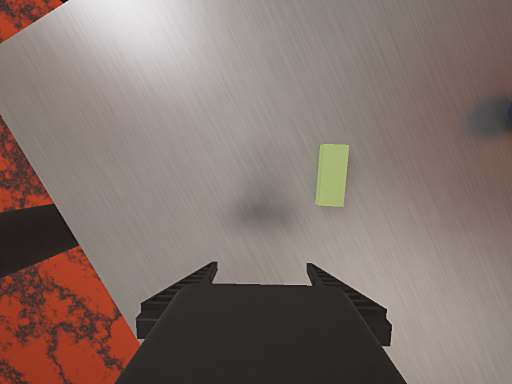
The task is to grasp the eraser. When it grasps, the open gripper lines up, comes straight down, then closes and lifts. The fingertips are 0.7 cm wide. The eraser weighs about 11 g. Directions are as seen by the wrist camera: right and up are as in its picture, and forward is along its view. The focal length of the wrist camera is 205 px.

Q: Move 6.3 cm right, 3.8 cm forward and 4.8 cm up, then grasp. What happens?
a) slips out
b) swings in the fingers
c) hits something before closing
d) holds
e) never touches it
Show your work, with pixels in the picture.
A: Open fingertips: (296, 197) and (367, 197)
Their height above the table: 0.8 cm
Way in: clear.
The fingers overlap it by 0.4 cm from their tips.
Width at the pads: 2.1 cm
Once gripped, the pads press on it head-on.
Weight: about 11 g
Center of mass: (331, 175), 2.0 cm horizontally from the middle of where it's gripped
The pads can hold that.
Answer: d

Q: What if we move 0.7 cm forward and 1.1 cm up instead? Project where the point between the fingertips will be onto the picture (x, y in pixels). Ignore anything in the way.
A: (261, 248)

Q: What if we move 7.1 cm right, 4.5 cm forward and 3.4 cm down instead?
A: (337, 286)

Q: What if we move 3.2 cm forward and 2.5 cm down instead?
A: (260, 282)

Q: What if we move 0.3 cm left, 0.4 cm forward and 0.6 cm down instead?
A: (257, 273)

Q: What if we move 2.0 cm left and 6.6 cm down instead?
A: (233, 360)

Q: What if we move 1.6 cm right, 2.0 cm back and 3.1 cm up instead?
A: (289, 227)

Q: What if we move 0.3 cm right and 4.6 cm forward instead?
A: (263, 248)
